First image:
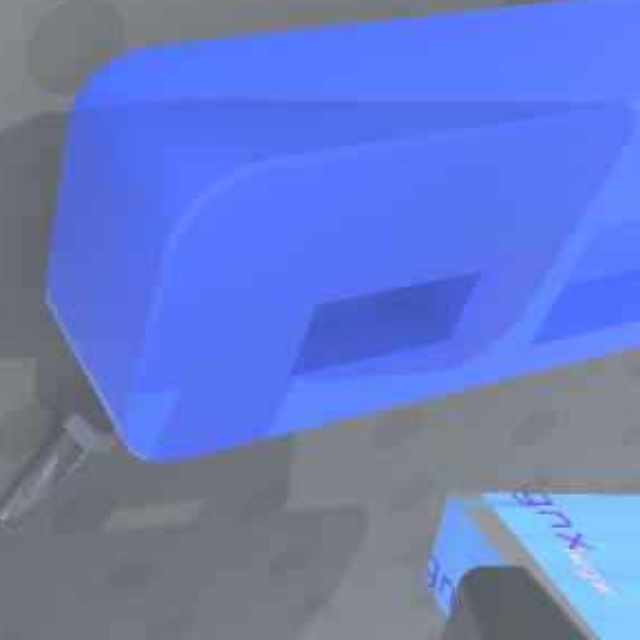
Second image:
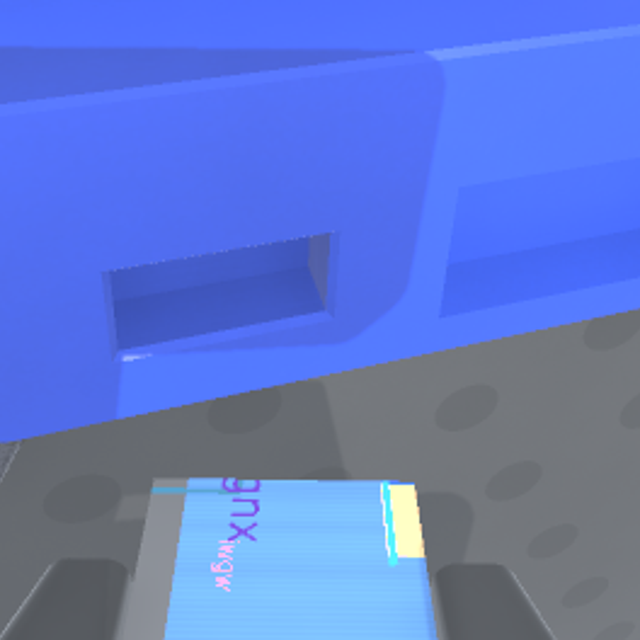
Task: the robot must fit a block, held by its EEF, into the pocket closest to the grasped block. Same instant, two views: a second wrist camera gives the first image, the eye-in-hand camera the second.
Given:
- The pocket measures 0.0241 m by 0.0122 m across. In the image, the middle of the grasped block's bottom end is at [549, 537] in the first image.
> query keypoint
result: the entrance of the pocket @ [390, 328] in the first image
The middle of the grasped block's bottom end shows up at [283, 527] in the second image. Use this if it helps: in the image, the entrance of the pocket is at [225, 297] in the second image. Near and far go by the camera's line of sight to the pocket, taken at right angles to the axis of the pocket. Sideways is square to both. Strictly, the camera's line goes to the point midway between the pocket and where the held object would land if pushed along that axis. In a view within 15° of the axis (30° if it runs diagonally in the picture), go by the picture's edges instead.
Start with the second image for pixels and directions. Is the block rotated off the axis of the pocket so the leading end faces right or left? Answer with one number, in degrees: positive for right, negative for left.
13
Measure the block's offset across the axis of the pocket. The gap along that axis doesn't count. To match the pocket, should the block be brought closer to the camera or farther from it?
Closer
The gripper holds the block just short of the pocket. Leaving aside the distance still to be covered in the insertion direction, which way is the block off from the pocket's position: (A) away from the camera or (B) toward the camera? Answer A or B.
A
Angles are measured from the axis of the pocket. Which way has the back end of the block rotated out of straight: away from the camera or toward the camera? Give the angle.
Toward the camera, 16°
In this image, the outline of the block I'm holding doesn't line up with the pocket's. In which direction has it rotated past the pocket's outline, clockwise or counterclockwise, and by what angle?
Clockwise, 2°.
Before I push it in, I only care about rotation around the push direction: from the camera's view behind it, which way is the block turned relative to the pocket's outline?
Clockwise
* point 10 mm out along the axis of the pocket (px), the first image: [454, 392]
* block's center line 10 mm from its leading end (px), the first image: [625, 625]
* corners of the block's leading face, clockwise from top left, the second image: [154, 476], [413, 479], [405, 576], [157, 573]
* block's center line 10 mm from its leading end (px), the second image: [280, 624]
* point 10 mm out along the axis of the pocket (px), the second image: [245, 368]
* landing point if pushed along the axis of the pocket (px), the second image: [228, 328]
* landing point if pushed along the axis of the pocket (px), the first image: [379, 356]
